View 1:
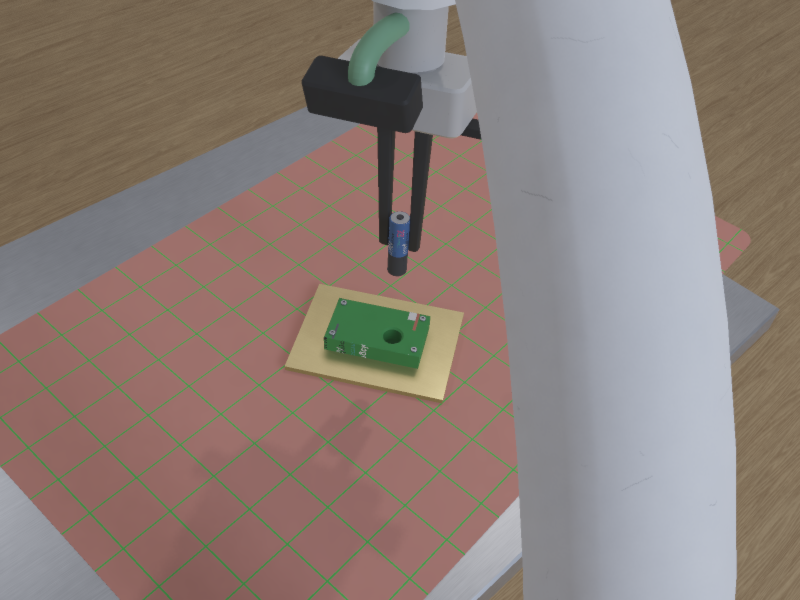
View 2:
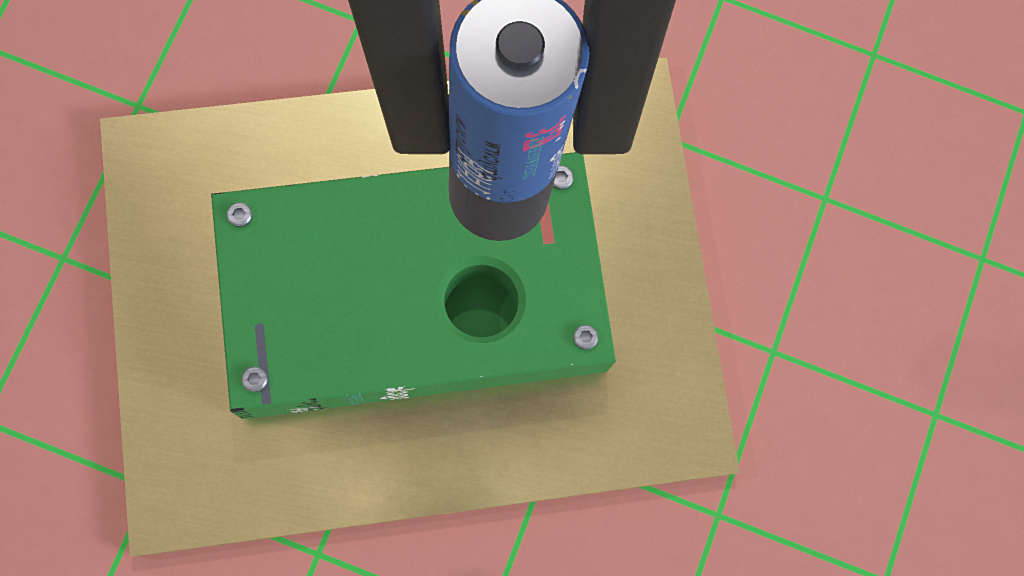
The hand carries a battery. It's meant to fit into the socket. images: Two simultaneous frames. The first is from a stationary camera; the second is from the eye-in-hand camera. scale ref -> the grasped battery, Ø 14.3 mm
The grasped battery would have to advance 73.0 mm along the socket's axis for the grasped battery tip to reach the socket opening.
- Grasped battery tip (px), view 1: (396, 269)
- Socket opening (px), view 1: (392, 335)
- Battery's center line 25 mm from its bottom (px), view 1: (398, 244)
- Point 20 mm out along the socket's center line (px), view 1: (393, 318)
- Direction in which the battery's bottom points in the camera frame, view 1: [-0.05, 0.69, 0.72]
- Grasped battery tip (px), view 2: (498, 193)
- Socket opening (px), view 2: (481, 299)
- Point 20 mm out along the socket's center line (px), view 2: (484, 276)
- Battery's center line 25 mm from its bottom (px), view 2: (507, 132)
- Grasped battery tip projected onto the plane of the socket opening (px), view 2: (483, 299)
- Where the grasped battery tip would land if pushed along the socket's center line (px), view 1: (392, 335)
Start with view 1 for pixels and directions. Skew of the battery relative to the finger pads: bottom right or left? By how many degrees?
3° left
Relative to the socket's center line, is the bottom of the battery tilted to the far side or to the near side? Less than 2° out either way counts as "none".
none
